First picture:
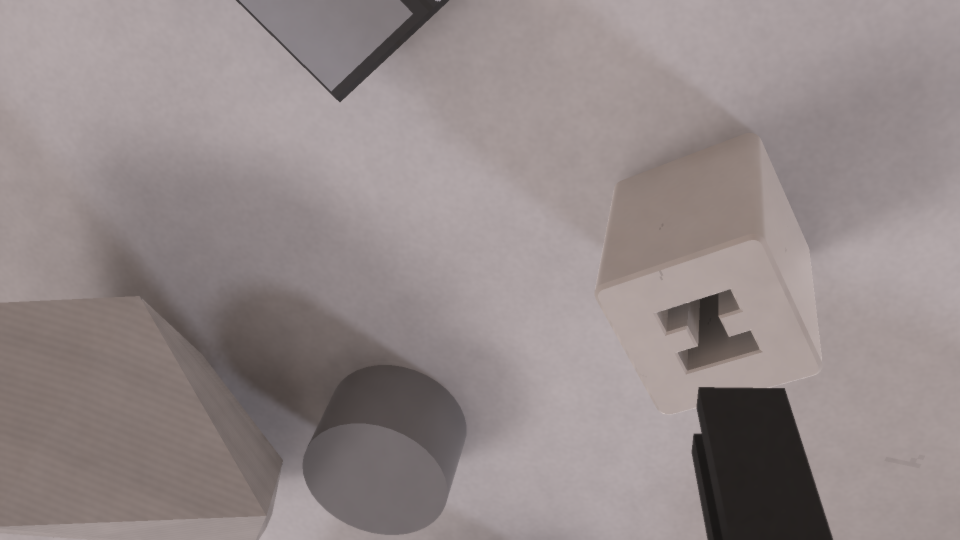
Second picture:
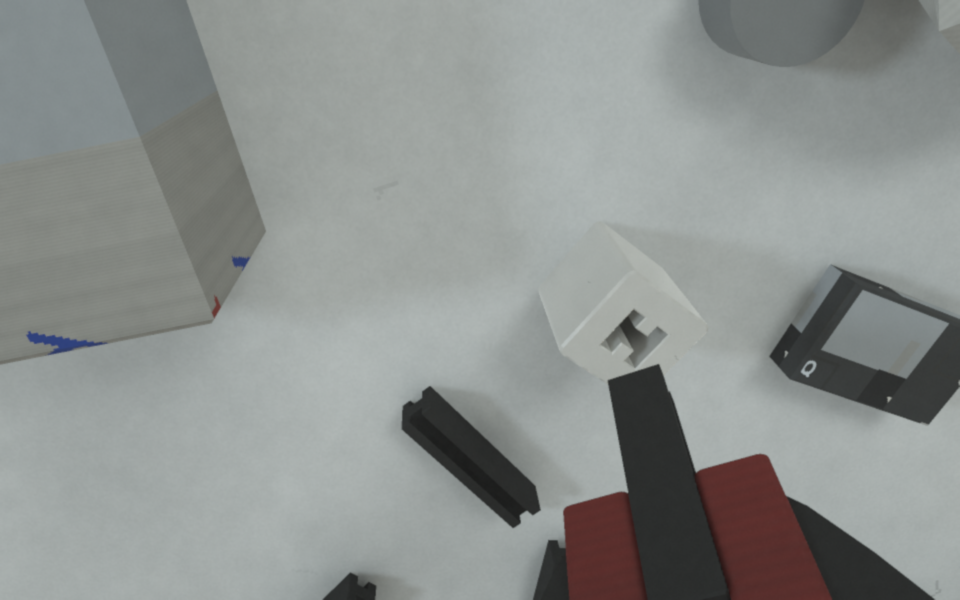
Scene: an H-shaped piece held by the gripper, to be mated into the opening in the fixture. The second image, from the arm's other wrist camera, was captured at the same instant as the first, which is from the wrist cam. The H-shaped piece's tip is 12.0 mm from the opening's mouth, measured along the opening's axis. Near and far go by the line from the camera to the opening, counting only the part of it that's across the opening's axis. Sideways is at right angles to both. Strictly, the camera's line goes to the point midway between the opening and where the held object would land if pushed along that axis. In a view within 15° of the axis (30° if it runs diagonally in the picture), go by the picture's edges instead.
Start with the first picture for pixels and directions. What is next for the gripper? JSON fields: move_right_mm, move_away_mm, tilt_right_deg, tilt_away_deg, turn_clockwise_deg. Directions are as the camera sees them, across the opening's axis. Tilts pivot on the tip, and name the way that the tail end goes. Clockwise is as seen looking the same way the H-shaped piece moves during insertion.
{"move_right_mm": -2.6, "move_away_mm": -0.5, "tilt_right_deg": -9, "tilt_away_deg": 1, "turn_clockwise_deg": -28}
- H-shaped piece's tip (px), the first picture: (736, 418)
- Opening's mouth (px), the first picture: (708, 332)
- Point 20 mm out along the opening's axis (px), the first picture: (703, 477)
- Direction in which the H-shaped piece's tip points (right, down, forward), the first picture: [0.05, -0.52, 0.85]
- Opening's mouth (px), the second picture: (634, 340)
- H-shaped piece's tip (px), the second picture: (640, 390)
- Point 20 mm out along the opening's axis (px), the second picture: (679, 419)
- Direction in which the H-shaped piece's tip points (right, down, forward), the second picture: [0.05, -0.52, 0.85]
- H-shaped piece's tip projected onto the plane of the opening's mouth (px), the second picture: (618, 345)
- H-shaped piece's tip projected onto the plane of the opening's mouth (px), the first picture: (736, 337)
